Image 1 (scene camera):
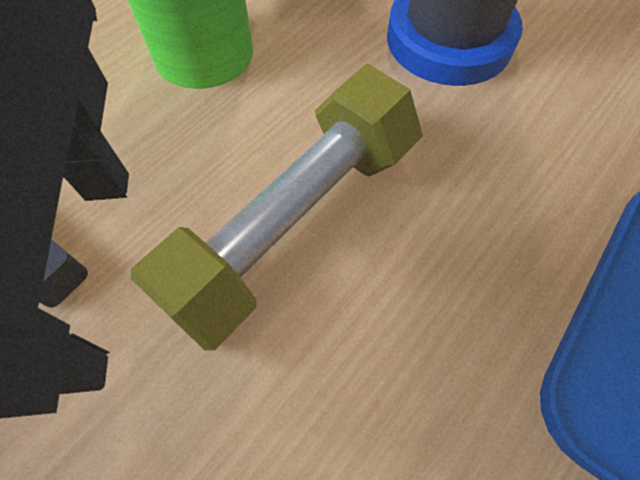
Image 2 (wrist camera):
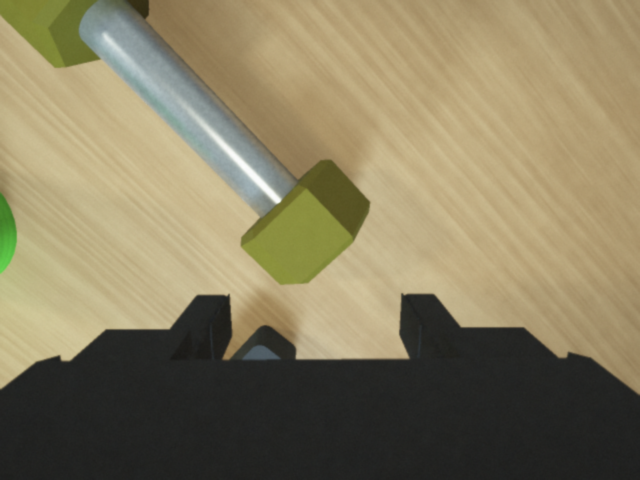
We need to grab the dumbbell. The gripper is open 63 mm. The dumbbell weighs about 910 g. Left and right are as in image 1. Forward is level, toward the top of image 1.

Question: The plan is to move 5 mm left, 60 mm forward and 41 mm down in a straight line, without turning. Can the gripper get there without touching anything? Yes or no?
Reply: No
